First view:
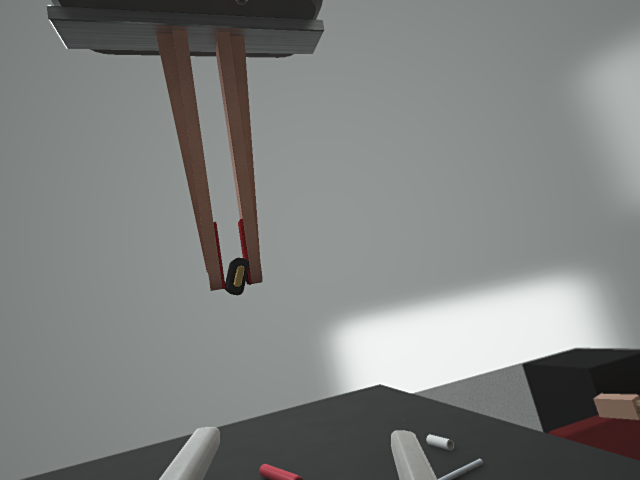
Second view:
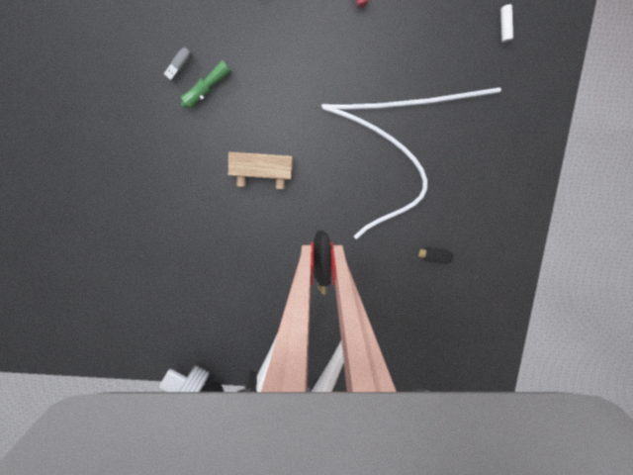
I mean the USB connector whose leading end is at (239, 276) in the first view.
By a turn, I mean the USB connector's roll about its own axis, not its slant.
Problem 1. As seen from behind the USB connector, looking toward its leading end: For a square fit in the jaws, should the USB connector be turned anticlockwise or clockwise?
clockwise

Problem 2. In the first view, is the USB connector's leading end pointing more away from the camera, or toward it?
toward

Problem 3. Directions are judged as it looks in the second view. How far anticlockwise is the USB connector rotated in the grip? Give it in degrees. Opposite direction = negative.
19.8
